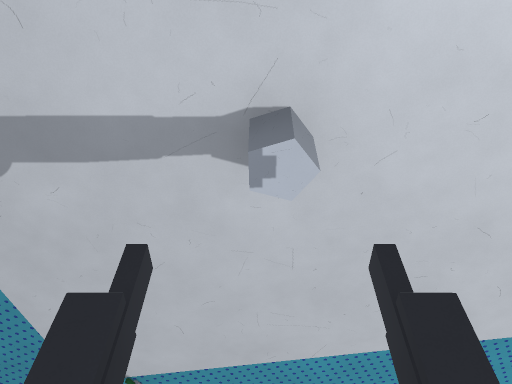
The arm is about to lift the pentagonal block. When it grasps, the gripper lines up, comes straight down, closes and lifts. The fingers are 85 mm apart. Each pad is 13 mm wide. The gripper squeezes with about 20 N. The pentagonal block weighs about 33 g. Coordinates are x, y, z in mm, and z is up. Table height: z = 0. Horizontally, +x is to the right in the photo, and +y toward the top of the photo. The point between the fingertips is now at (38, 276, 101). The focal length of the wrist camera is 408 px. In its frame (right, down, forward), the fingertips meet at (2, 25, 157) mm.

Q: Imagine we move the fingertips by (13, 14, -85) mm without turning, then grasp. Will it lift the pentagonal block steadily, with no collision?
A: Yes.

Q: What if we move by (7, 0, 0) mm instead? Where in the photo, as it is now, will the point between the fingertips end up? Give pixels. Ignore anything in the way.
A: (277, 255)

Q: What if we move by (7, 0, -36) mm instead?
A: (274, 199)

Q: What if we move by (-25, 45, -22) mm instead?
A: (192, 123)

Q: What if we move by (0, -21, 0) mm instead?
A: (260, 290)
